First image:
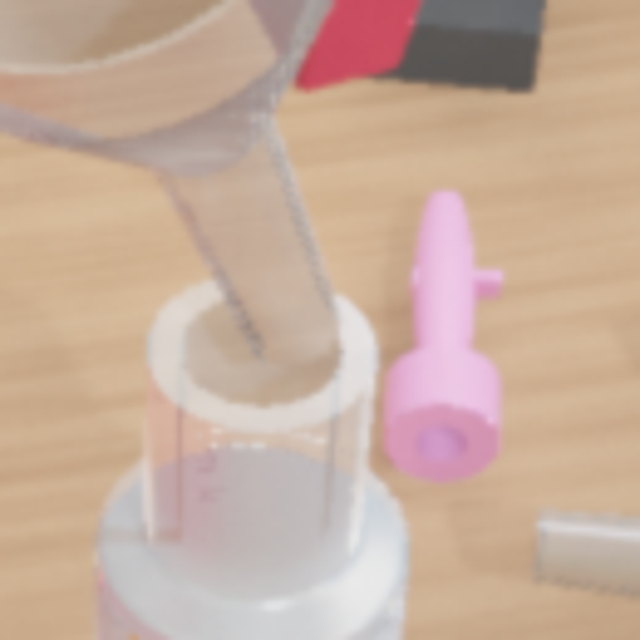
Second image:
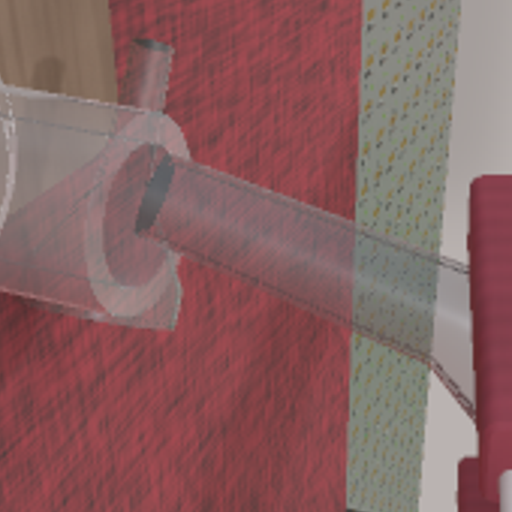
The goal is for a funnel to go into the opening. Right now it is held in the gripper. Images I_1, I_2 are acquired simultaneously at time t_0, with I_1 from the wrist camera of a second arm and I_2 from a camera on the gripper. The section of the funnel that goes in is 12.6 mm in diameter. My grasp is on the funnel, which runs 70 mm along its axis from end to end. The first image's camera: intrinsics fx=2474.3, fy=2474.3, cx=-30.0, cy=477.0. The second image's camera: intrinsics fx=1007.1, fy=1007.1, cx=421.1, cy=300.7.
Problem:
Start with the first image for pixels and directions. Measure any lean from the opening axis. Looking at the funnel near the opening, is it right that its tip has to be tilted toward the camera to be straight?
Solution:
Yes
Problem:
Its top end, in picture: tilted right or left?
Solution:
left
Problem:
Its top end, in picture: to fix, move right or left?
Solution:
right
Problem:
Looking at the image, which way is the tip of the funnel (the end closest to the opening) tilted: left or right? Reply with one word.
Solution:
right
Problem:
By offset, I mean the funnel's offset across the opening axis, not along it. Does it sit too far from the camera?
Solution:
Yes.
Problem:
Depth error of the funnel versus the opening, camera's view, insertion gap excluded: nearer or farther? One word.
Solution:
farther
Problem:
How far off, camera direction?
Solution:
2 mm too far from the camera.
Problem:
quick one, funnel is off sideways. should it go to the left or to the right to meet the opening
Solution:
to the left
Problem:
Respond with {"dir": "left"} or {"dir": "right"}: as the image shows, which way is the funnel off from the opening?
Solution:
{"dir": "right"}
